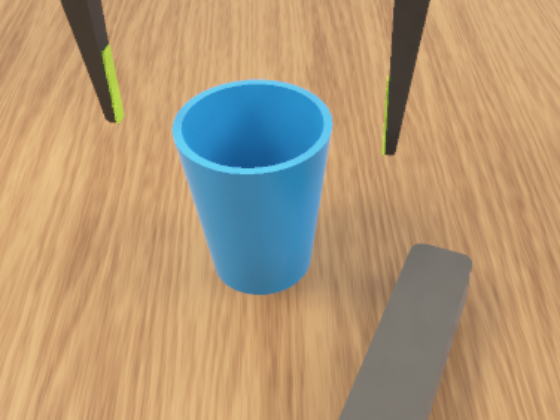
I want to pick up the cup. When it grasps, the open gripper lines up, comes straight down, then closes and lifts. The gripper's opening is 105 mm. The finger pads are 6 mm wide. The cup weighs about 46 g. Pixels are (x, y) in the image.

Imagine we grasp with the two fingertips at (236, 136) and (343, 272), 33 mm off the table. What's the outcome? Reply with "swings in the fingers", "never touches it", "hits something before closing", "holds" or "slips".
holds
